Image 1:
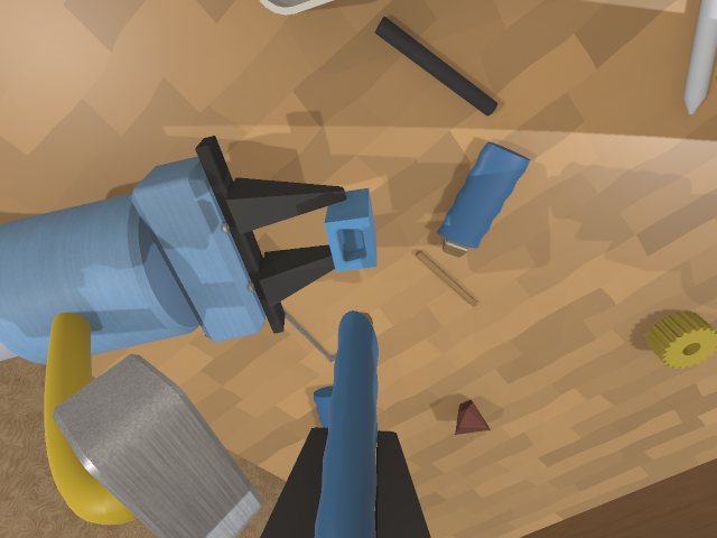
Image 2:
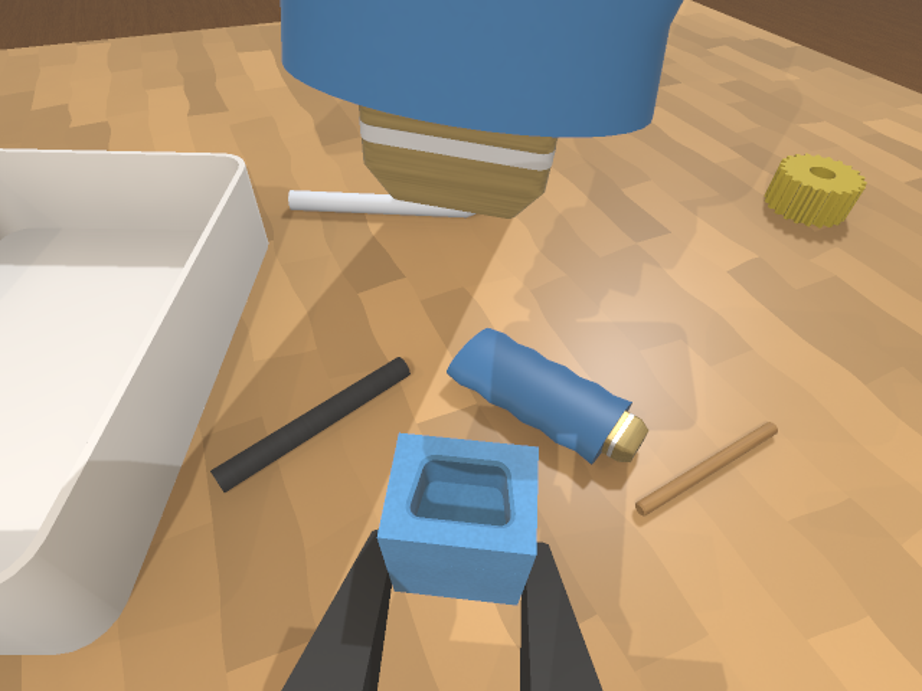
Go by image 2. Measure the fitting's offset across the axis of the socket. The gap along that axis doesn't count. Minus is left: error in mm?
-1.3 mm
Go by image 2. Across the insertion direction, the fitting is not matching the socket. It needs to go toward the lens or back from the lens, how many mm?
Toward the lens, 5.8 mm.
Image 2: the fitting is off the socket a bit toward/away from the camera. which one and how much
away, 5.8 mm
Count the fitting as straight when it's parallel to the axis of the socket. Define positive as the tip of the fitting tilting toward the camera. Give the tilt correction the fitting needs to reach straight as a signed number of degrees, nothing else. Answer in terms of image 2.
2
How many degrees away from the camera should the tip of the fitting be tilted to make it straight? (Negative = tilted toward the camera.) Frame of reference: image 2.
-2°
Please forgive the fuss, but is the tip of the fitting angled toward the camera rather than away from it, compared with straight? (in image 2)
No
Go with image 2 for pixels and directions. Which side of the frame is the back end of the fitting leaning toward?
Right
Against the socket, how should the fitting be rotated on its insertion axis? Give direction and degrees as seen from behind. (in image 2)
Anticlockwise 3°
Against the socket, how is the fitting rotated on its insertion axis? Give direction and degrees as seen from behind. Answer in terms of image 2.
Clockwise 3°
